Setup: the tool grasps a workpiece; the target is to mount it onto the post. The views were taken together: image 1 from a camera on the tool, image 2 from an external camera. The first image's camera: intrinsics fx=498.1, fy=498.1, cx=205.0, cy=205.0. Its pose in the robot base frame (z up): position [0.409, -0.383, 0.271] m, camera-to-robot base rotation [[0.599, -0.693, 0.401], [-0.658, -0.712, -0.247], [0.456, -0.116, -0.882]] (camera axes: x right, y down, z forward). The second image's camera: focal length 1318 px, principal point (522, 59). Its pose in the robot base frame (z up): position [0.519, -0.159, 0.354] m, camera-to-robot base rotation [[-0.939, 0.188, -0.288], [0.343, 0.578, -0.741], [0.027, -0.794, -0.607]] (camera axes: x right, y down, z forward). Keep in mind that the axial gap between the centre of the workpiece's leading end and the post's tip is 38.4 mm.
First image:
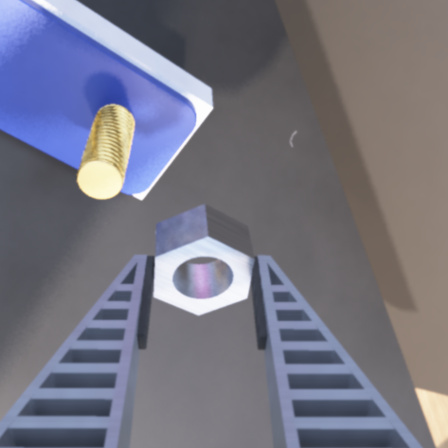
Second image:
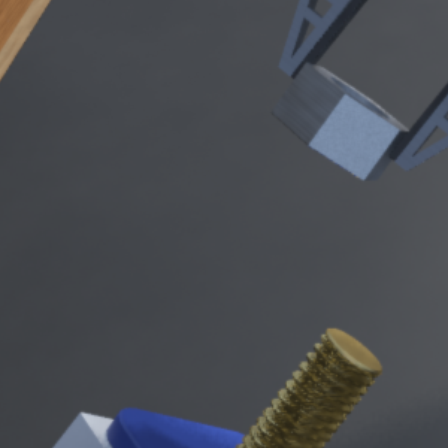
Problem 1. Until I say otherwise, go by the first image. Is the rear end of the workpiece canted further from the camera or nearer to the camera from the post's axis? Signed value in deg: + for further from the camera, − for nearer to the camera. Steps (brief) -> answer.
If it were straight, the workpiece would be seen about 42° from end-on
It's seen about 42° from end-on
Its rear end leans 42 - 42 = 0°
Answer: 0
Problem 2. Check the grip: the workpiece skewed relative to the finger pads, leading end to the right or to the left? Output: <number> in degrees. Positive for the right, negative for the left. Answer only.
-3
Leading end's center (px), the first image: (200, 244)
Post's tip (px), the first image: (99, 181)
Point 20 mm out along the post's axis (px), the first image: (92, 210)
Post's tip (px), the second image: (355, 349)
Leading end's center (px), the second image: (324, 147)
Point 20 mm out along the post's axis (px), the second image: (400, 292)
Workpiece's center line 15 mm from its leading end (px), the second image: (356, 103)
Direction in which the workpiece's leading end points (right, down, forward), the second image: [-0.58, 0.81, -0.02]
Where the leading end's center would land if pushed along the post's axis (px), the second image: (240, 256)
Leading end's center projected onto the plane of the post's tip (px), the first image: (199, 182)
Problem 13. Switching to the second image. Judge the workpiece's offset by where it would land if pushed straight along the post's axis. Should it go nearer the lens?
Yes
